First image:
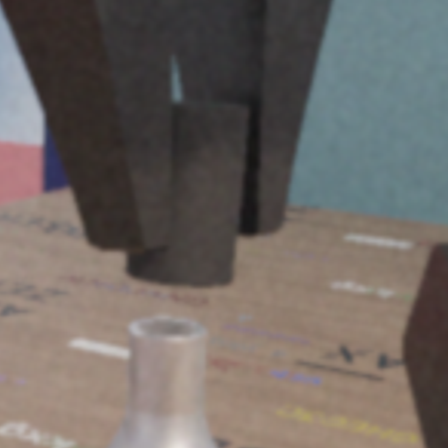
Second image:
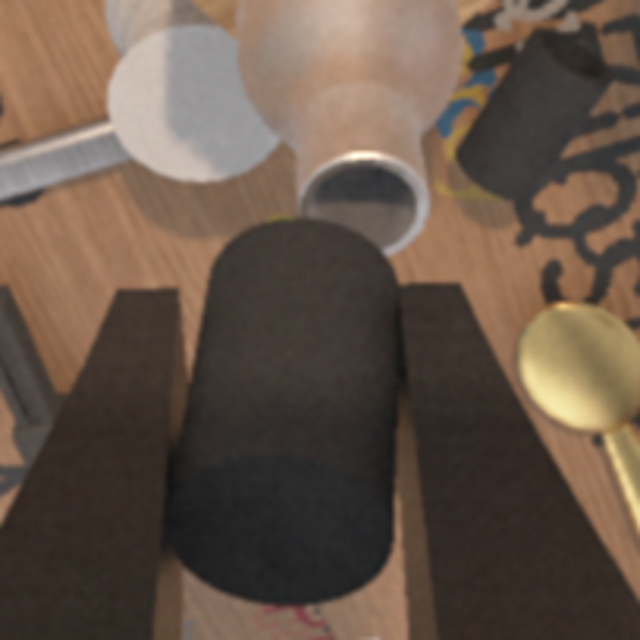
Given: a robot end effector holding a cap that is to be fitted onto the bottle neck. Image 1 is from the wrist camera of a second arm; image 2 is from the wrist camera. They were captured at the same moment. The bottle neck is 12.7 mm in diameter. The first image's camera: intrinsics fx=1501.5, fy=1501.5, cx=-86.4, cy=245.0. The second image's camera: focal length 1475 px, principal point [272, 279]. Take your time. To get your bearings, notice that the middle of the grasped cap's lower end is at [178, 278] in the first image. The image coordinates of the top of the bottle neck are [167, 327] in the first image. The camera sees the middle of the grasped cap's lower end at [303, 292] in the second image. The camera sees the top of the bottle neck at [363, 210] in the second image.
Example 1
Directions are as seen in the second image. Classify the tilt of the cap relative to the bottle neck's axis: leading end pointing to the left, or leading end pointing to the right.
Right
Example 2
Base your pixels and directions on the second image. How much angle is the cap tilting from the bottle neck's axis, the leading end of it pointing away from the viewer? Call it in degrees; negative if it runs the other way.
-2
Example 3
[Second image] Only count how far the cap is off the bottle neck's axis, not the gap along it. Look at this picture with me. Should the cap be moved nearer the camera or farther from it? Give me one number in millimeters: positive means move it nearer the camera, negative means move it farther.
+4.2 mm
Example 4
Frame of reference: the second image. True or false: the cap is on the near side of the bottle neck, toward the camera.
False
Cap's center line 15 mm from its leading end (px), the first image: [185, 190]
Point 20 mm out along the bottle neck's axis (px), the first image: [171, 209]
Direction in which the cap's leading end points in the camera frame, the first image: [-0.05, 0.99, 0.15]
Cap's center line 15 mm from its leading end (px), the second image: [292, 403]
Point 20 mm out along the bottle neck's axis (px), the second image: [375, 345]
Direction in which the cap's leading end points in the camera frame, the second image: [0.08, -0.64, 0.76]
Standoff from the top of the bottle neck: 6.8 mm
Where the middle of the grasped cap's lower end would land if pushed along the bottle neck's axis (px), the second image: [302, 249]
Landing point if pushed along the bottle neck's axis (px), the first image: [177, 316]
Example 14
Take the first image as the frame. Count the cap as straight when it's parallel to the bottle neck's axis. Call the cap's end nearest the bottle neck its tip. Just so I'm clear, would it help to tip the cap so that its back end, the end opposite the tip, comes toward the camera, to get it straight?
Yes
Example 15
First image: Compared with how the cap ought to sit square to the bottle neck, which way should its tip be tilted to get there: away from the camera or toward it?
Away from the camera
